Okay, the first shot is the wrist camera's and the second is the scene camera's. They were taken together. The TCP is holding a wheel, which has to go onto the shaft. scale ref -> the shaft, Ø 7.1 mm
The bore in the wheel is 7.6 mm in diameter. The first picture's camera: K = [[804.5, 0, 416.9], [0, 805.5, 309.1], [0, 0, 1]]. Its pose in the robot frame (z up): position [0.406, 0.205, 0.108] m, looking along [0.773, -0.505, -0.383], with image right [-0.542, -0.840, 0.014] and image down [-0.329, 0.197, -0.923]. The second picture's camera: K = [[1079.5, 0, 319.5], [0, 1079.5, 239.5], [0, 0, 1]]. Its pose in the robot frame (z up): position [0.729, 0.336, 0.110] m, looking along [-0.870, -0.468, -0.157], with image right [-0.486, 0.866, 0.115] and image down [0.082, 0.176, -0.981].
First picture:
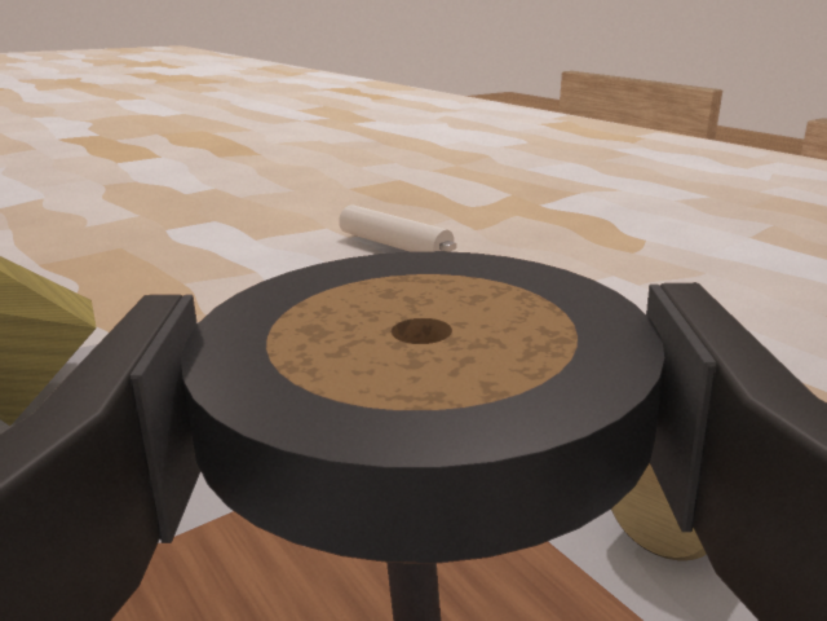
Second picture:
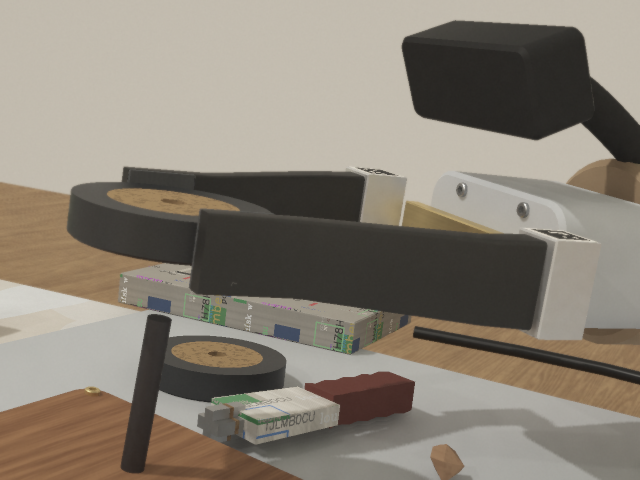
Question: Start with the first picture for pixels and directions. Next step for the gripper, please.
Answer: Tilt the wheel's rear end 2.9° to the left, pivoting on its leading end. Shift the wheel 3.4 mm to the left. Then guide it straight on.
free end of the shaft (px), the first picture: [410, 545]
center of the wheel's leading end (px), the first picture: [423, 413]
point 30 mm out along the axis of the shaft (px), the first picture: [392, 360]
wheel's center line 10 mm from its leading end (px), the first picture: [421, 343]
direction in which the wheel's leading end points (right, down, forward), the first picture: [0.02, 0.91, 0.41]
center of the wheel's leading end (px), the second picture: [168, 242]
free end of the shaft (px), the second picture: [159, 318]
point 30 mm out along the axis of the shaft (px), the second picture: [177, 217]
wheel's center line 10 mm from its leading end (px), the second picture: [173, 208]
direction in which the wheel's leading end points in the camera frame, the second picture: [-0.15, 0.97, 0.18]
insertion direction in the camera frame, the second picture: [-0.20, 0.96, 0.20]
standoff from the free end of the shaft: 21.9 mm
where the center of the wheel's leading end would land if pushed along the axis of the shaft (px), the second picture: [155, 314]
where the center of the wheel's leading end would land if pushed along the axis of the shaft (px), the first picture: [433, 544]

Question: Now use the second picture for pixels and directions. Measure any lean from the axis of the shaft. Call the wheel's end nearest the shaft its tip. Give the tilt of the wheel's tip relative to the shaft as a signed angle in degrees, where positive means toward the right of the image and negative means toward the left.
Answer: +2.7°

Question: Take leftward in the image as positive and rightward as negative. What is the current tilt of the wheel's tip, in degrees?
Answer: -2.7°
